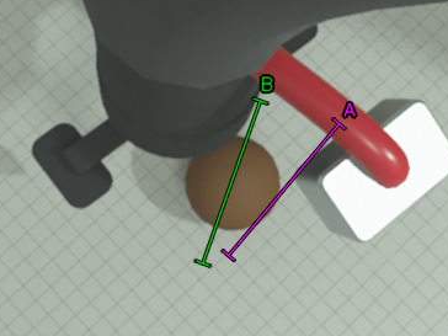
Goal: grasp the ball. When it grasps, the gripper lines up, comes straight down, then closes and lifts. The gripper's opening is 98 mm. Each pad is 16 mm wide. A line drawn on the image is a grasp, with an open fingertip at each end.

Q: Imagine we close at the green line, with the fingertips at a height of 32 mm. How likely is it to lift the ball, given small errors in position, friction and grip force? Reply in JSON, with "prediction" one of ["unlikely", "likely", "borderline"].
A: {"prediction": "likely"}
